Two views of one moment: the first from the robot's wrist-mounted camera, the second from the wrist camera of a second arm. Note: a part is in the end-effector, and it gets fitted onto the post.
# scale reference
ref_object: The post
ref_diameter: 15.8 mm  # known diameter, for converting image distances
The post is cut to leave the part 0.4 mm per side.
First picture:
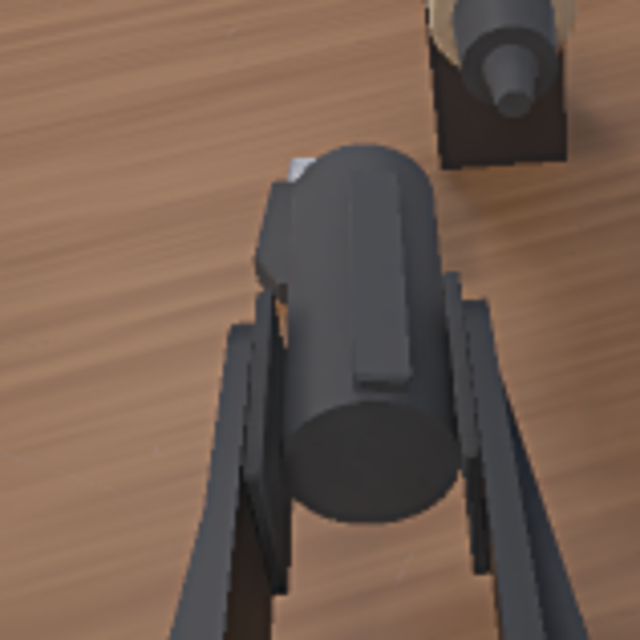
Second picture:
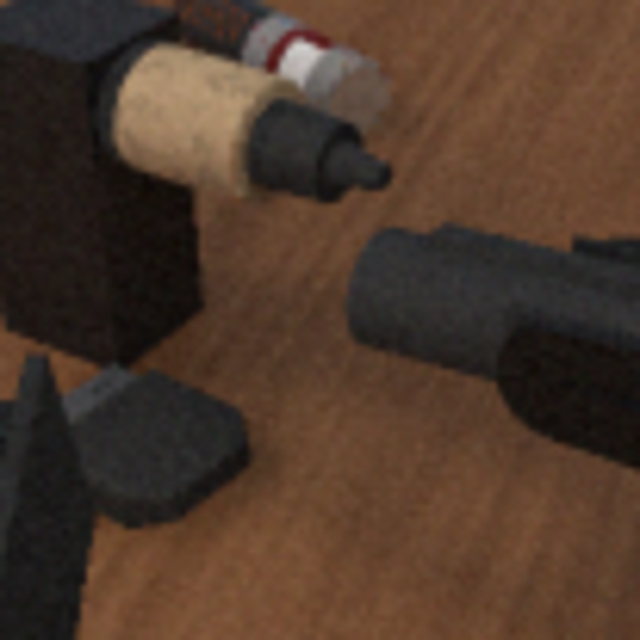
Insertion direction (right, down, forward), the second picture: [-0.87, -0.26, 0.42]
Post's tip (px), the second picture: x=385, y=177
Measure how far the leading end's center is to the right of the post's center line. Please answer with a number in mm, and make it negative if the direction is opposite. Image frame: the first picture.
-21.3
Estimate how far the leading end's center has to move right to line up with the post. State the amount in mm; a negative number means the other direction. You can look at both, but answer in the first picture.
21.3
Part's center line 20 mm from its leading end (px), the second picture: x=493, y=315
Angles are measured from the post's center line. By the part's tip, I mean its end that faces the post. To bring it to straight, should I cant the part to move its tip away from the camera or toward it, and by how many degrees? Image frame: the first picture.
Tip toward the camera, 3°
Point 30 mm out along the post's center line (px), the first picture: x=534, y=249
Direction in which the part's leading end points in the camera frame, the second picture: [-0.88, -0.20, 0.42]
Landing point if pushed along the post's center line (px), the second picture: x=309, y=262
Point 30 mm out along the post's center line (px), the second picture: x=546, y=227
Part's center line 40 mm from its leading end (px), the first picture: x=369, y=421
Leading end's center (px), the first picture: x=363, y=201
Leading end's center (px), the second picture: x=378, y=285
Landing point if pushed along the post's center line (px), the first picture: x=364, y=143
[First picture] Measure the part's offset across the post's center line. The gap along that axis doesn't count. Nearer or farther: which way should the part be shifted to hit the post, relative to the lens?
Nearer
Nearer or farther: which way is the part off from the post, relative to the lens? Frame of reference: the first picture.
Farther
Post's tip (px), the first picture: x=514, y=104
